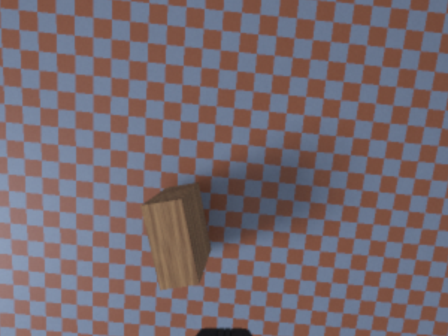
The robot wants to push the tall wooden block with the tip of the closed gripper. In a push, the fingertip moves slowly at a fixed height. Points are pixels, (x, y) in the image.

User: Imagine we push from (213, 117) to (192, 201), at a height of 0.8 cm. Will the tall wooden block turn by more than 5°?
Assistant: No

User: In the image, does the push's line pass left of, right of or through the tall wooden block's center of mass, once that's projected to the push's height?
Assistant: Through it

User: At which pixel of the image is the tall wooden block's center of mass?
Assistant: (181, 230)

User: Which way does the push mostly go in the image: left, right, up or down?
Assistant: down
